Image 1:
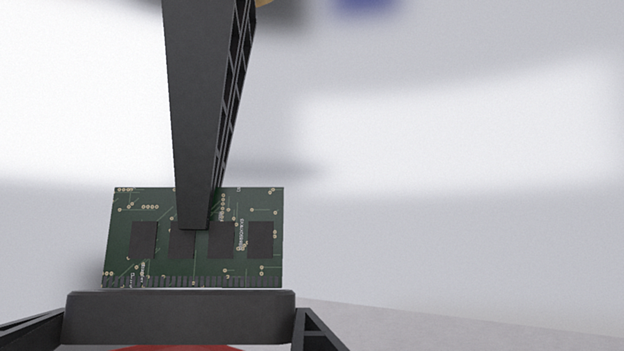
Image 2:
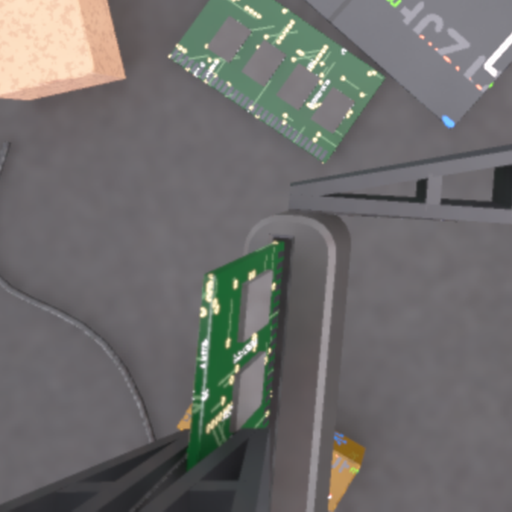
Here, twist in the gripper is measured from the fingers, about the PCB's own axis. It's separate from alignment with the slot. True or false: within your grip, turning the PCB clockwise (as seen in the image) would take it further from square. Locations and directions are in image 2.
True

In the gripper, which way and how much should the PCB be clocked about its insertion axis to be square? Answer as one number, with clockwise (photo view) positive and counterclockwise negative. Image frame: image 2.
-5.3°

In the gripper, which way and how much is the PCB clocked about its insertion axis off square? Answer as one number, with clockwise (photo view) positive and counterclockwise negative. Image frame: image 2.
5.3°
